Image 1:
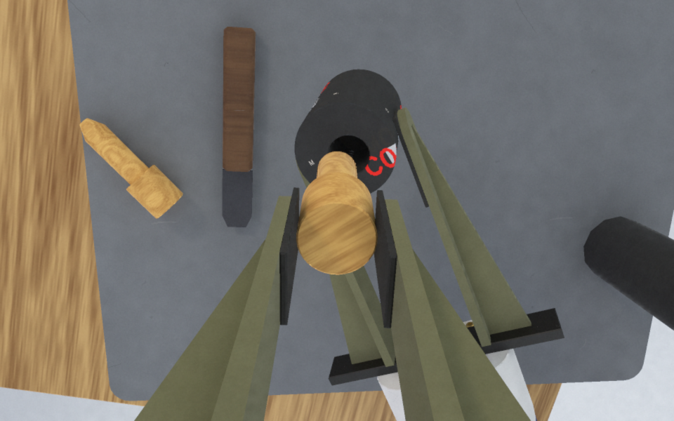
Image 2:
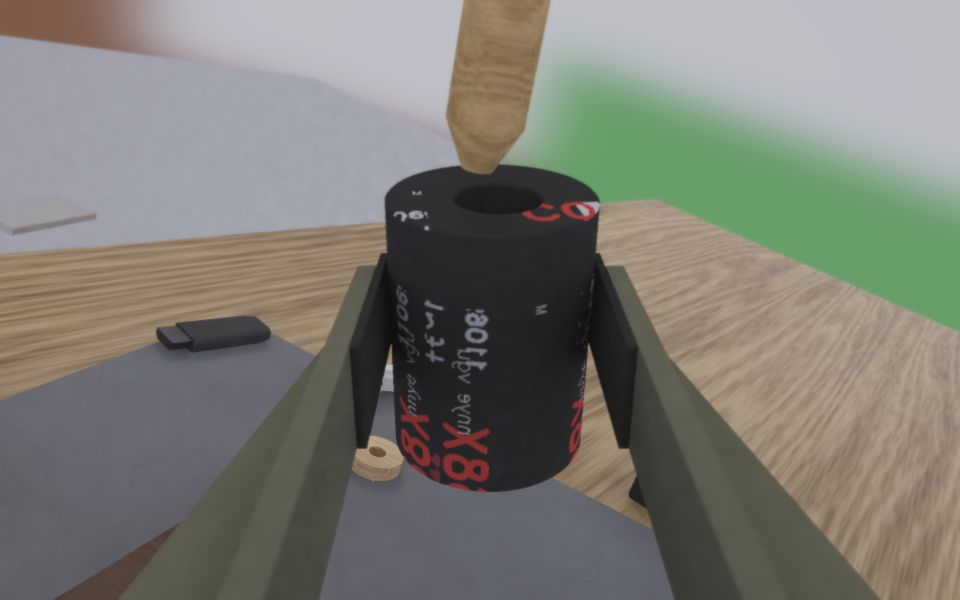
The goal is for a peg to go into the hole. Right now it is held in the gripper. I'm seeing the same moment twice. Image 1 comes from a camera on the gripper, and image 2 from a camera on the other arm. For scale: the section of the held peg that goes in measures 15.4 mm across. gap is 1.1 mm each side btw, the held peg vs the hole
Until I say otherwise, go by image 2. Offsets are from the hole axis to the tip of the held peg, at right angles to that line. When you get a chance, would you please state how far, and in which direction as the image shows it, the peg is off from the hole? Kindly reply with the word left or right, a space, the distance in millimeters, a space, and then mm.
left 4.3 mm

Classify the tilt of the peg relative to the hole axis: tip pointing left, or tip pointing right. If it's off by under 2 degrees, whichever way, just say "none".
left

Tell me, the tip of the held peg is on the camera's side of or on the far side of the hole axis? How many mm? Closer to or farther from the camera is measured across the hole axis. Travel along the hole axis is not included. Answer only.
far side, 0.4 mm

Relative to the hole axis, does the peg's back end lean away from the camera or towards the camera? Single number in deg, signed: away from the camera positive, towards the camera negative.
2

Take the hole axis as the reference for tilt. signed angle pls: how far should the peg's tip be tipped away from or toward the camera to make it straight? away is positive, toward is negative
+2°
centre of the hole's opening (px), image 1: (348, 155)
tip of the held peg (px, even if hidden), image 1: (337, 163)
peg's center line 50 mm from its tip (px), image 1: (336, 209)
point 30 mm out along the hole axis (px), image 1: (338, 185)
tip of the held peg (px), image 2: (476, 168)
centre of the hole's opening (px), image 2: (498, 197)
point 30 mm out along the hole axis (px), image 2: (501, 39)
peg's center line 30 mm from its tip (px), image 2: (505, 7)
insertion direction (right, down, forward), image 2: [-0.01, 0.89, 0.45]
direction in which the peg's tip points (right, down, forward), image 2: [-0.17, 0.89, 0.42]
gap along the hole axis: 5.8 mm
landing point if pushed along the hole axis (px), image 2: (476, 196)
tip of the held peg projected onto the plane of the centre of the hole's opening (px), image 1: (339, 157)

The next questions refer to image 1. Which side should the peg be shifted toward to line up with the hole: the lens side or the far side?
the lens side

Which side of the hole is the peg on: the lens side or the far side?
the far side
